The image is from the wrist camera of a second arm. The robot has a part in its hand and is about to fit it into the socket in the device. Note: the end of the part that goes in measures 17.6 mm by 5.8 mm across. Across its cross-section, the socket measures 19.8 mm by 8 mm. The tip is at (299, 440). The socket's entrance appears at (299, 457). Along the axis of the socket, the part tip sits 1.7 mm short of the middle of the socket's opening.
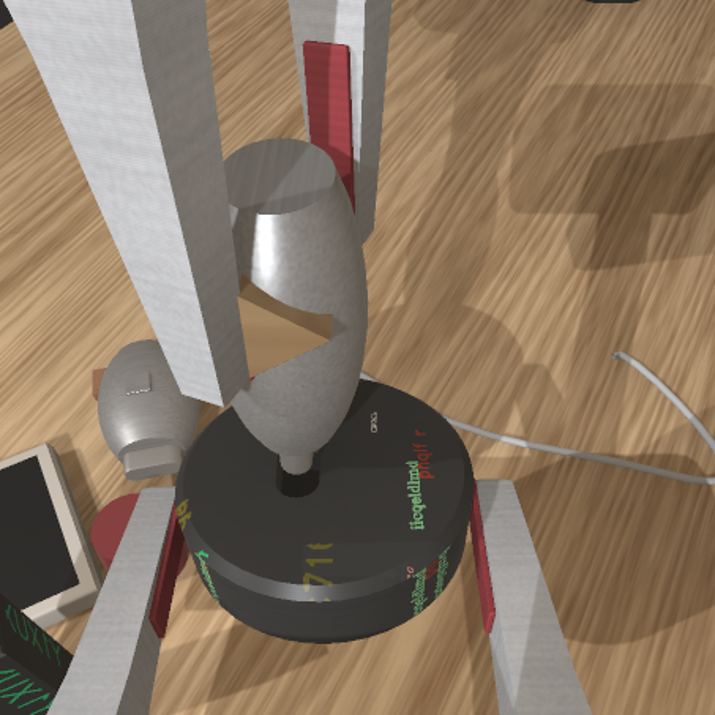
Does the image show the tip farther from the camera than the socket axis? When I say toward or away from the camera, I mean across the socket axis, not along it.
Yes

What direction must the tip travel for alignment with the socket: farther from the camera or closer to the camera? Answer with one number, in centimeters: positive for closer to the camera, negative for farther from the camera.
0.26

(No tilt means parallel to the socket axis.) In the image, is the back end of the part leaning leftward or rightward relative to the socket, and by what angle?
Rightward, 2°

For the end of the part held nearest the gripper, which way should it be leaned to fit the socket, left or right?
left

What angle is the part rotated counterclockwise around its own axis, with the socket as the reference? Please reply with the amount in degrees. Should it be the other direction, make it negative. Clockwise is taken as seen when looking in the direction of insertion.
-2

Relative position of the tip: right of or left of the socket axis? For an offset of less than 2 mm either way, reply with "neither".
neither

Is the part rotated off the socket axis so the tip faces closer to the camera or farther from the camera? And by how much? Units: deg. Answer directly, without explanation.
Farther, 2°

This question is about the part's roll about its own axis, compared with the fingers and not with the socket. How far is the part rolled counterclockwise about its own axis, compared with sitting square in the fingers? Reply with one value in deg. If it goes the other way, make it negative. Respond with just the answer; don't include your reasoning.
24

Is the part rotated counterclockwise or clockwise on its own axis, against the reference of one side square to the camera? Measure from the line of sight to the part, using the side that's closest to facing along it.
Clockwise

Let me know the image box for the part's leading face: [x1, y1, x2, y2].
[281, 409, 315, 473]

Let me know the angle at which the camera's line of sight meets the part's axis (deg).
44°

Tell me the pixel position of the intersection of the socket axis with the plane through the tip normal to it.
(298, 450)

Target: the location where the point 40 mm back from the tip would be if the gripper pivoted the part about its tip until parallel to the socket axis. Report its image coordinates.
(271, 237)

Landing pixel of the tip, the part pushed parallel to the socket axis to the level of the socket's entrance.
(299, 446)
